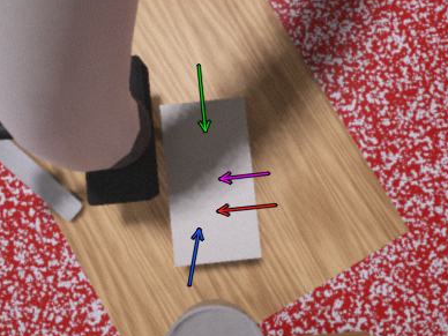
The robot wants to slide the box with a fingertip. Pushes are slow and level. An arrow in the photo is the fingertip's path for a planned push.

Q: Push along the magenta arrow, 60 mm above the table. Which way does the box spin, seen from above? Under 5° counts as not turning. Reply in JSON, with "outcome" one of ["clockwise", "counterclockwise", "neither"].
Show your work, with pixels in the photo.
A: The push goes from (268, 173) to (220, 178).
In the photo, it goes mostly left.
The center of mass is at (210, 178).
The push's line passes through the center of mass.
Pushing left, through the center of mass, slides it with almost no turn.
Answer: {"outcome": "neither"}
